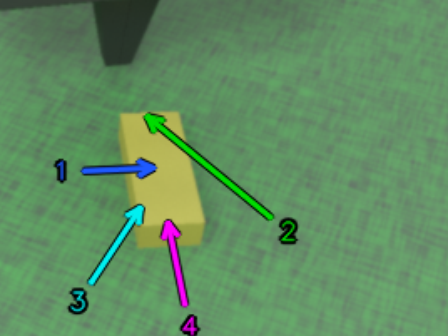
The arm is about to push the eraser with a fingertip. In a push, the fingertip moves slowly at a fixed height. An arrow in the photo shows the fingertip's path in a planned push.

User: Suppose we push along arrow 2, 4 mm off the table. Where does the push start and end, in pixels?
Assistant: From (270, 217) to (147, 117)

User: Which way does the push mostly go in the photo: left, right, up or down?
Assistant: left

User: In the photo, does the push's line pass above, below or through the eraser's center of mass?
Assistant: Above it

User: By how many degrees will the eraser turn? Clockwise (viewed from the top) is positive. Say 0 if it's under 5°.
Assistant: -22
